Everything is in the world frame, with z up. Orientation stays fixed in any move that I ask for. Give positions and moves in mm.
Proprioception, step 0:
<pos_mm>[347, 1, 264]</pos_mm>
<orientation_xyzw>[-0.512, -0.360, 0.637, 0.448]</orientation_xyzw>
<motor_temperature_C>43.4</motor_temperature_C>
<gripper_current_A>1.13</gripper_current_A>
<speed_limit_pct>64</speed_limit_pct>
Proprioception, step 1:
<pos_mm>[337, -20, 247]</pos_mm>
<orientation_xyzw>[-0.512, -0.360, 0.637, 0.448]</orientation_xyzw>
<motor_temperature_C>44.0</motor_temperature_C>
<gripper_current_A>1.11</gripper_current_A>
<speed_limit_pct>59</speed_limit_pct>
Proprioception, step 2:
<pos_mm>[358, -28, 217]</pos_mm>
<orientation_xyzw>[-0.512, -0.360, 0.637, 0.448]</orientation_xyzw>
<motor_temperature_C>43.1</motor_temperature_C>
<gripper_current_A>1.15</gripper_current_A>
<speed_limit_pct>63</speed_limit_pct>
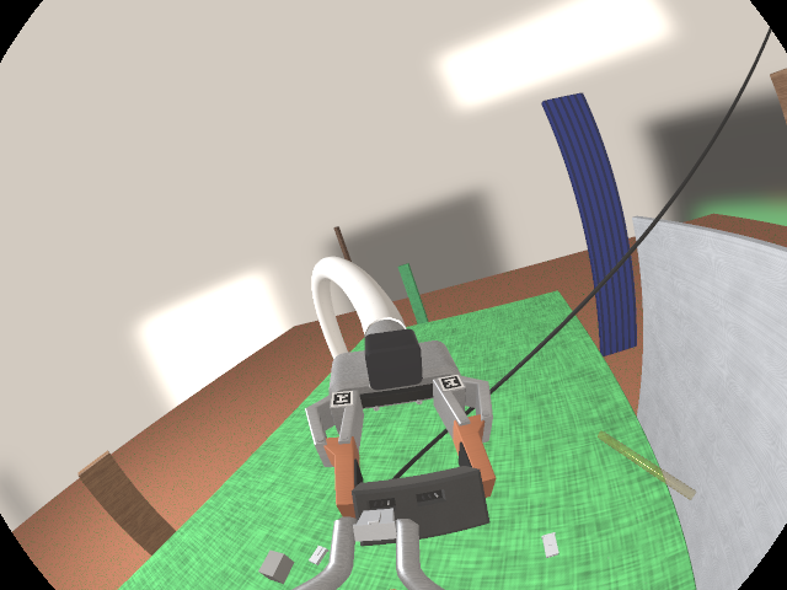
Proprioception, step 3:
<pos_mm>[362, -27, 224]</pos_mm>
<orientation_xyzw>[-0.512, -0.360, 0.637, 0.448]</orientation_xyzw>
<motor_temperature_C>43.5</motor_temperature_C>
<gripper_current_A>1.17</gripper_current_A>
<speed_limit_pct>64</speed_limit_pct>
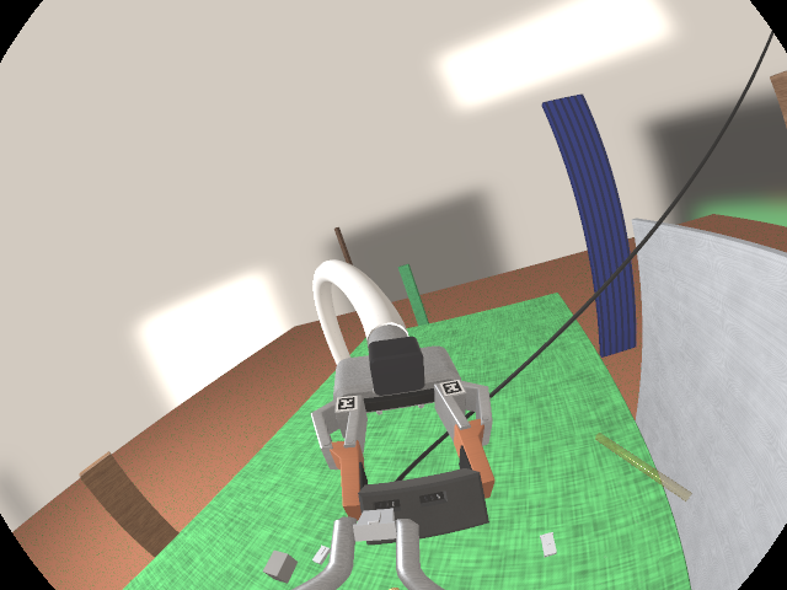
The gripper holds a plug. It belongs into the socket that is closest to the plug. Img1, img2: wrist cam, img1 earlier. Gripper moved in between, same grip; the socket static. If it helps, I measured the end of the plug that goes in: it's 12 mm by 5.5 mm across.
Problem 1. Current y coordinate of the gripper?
-27 mm
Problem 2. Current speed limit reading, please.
64%
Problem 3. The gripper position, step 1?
[337, -20, 247]
